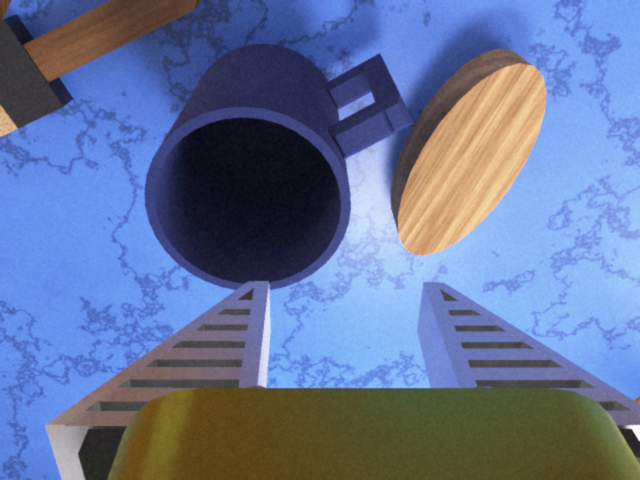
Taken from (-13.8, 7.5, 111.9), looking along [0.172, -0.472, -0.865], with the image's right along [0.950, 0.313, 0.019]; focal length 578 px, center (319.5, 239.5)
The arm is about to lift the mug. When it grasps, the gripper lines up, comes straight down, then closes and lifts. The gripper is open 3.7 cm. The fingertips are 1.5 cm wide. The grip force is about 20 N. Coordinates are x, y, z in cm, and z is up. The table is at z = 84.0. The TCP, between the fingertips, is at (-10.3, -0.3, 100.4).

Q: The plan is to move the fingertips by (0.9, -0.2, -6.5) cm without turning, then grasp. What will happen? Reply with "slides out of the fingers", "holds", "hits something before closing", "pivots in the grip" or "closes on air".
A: closes on air
